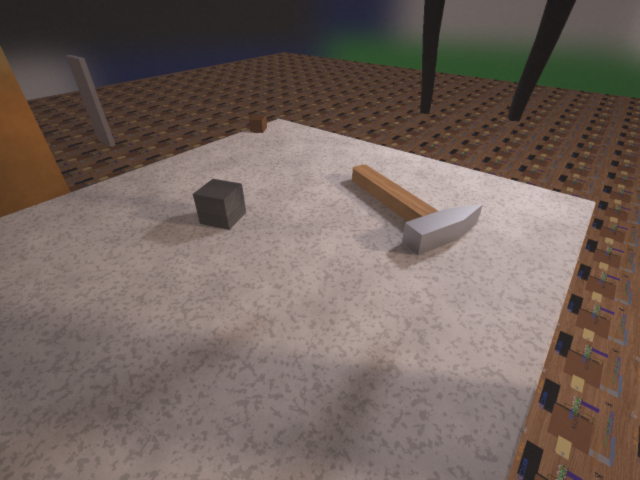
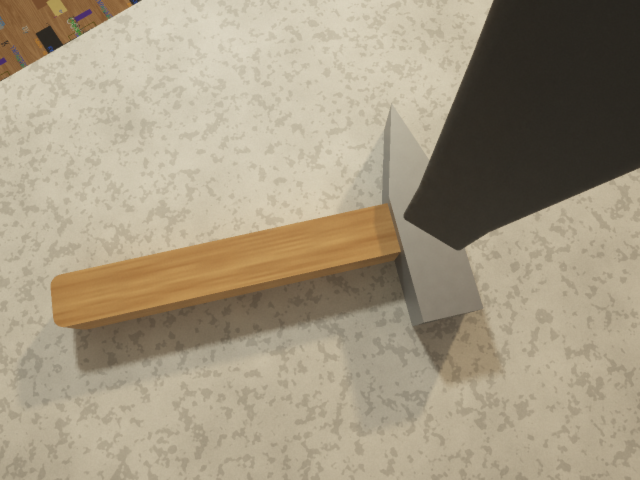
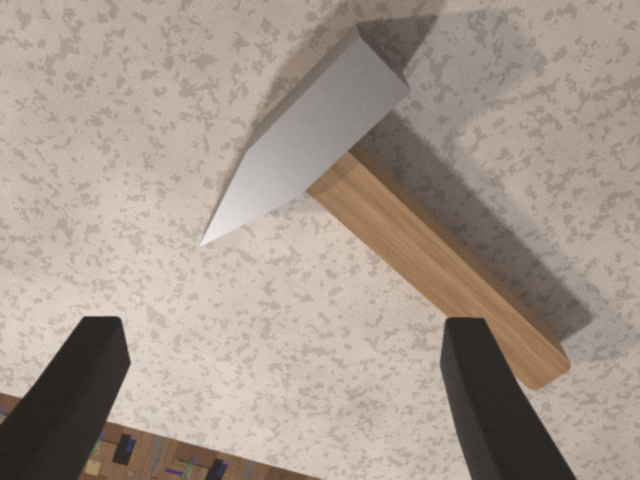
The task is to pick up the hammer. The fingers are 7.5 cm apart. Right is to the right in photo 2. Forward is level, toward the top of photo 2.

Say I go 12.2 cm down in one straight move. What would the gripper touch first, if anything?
Nothing
